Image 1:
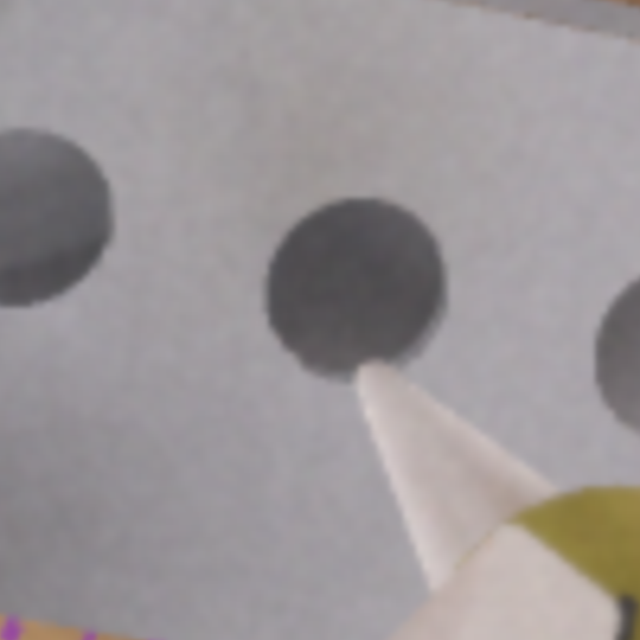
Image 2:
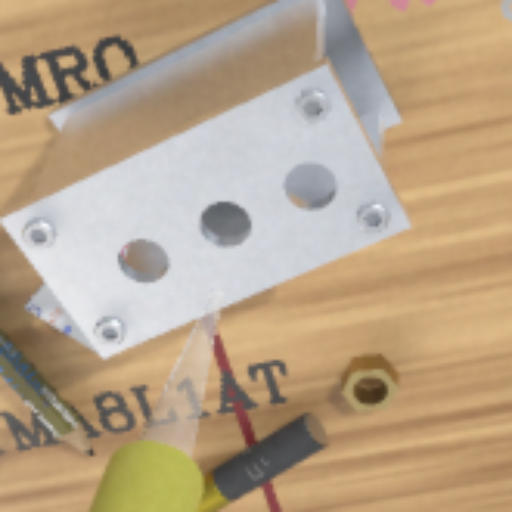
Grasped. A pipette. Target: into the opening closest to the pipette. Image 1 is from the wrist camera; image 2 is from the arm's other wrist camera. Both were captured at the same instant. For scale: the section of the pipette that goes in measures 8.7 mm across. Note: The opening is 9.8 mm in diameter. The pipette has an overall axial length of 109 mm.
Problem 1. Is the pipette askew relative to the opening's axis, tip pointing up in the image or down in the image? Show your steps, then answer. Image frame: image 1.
Tip at x=373, y=379
20 mm back along its center line: x=452, y=484
If it were straight, that would be at x=416, y=458
The difference has a component of 28.3 px down in the image
At about 24.27 px/mm, that's 28.3 / 24.27 = 1.2 mm
Its rear end leans asin(1.2 / 20) = 3° that way, so its tip points up in the image
Answer: Up

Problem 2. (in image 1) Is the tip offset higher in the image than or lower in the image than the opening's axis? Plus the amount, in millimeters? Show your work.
Tip at x=373, y=379, opening at x=357, y=290
Gap along the axis ≈ 26.0 mm
Pushed straight in, it lands at x=330, y=299
Its miss has a component of 7.9 px down in the image
Scale that way ≈ 19.06 px/mm
Offset = 7.9 / 19.06 = 0.4 mm
Answer: Lower, 0.4 mm

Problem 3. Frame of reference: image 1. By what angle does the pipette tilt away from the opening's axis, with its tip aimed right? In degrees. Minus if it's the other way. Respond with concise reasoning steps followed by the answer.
Tip at x=373, y=379
20 mm back along its center line: x=452, y=484
If it were straight, that would be at x=416, y=458
The difference has a component of 37.5 px right
At about 23.95 px/mm, that's 37.5 / 23.95 = 1.6 mm
Its rear end leans asin(1.6 / 20) = 5° that way, so its tip points left
Answer: -5
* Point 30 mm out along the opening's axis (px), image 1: x=413, y=383
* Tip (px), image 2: x=217, y=293
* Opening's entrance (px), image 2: x=225, y=224
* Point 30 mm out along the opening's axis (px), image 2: x=211, y=311
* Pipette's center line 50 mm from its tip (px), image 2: x=152, y=487
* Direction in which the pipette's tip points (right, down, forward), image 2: [0.10, -0.60, 0.79]
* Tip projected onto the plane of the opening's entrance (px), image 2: x=229, y=219
